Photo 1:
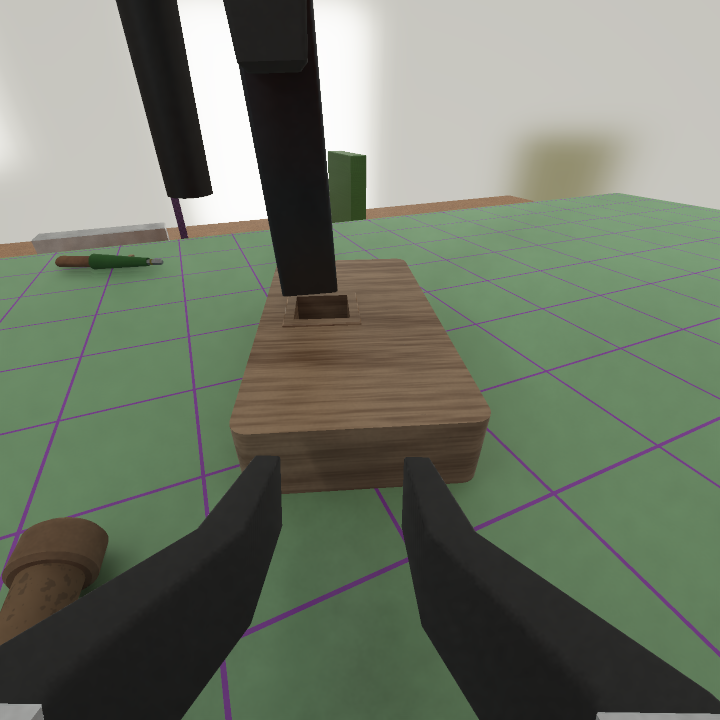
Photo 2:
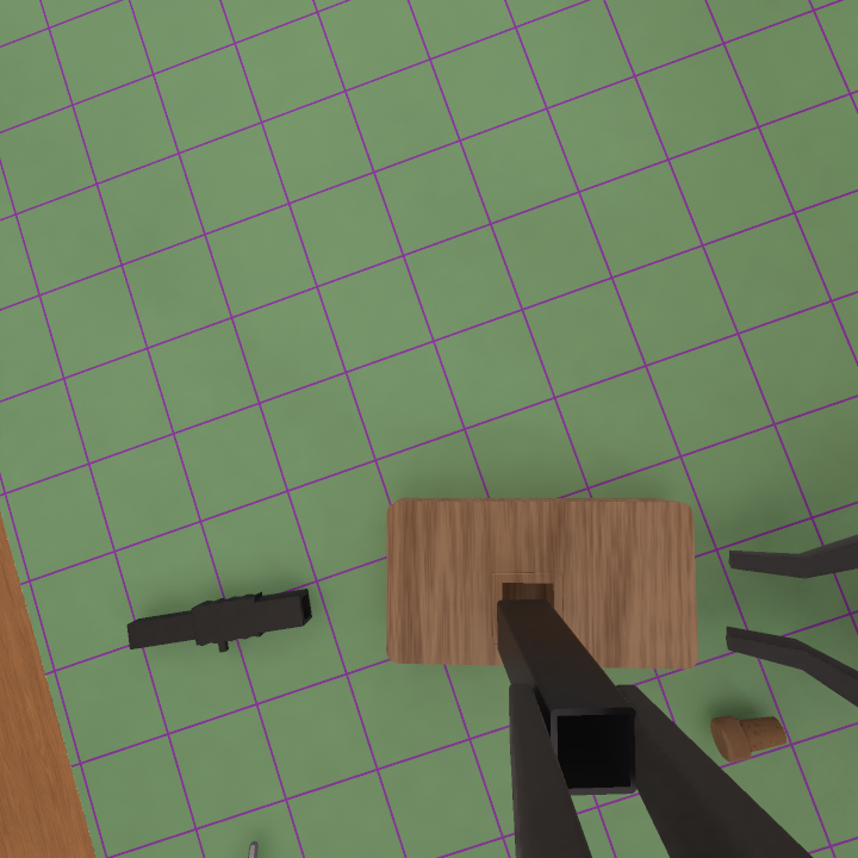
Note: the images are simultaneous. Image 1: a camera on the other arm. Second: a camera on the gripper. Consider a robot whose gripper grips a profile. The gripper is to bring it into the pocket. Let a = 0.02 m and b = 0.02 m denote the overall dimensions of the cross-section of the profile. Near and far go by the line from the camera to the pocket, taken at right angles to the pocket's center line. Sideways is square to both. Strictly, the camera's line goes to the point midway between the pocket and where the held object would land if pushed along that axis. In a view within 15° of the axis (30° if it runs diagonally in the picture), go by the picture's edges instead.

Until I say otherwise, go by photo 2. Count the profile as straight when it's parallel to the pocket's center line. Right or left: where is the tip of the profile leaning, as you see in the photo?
left
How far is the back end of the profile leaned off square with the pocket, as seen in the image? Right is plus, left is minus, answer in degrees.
3°
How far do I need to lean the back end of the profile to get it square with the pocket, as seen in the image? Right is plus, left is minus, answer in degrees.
-3°
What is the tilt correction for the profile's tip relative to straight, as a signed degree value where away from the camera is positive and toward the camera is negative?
+5°
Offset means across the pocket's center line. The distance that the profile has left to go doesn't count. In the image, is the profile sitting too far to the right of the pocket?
No
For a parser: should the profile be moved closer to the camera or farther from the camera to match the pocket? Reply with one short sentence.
It should be moved closer to the camera.
